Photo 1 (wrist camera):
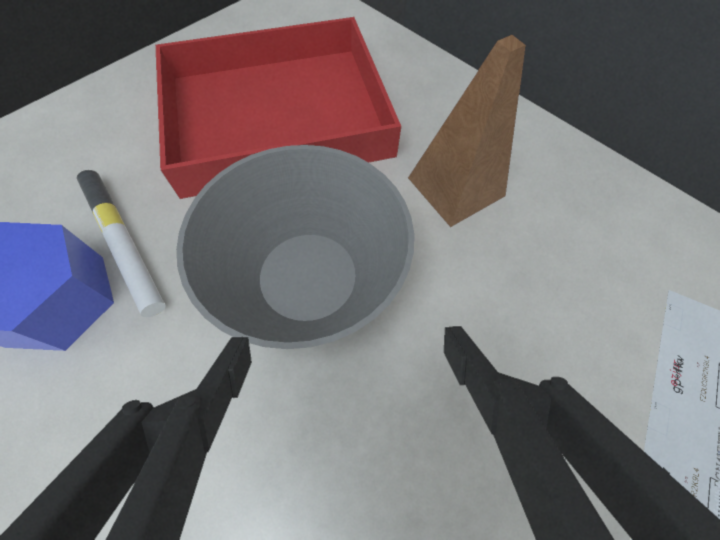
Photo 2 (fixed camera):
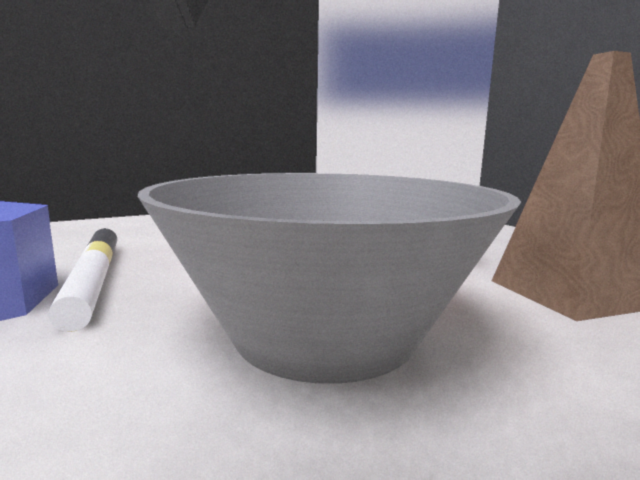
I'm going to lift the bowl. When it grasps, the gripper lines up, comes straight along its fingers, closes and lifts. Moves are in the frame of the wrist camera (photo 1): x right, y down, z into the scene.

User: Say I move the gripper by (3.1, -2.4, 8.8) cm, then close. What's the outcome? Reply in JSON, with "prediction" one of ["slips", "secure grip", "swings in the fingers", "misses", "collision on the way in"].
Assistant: {"prediction": "swings in the fingers"}

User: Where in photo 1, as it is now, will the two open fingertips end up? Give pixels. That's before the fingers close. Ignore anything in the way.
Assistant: (340, 282) and (461, 276)

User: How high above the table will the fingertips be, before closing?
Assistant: 3.9 cm

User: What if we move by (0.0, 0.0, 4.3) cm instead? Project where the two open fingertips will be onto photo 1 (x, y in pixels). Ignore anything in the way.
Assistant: (275, 331) and (424, 324)

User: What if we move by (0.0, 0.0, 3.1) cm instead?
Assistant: (269, 335) and (429, 327)

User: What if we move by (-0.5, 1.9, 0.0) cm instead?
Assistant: (236, 397) and (430, 387)

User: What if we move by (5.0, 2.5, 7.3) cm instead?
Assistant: (371, 365) and (499, 358)

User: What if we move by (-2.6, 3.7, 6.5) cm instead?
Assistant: (238, 390) and (373, 383)

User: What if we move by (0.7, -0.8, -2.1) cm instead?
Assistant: (252, 340) and (477, 329)

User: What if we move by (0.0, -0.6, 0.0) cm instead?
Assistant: (250, 334) and (443, 324)

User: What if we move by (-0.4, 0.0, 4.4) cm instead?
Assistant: (267, 331) and (416, 323)
